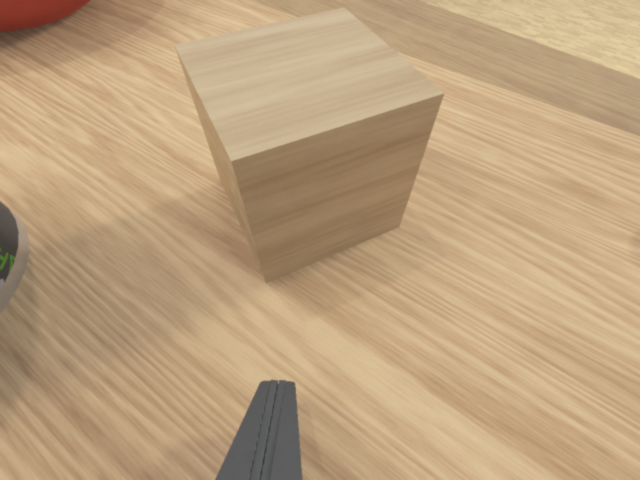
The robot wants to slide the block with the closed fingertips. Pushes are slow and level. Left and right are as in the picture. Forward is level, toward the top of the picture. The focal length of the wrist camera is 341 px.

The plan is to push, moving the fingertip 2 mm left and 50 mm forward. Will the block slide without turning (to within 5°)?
No.
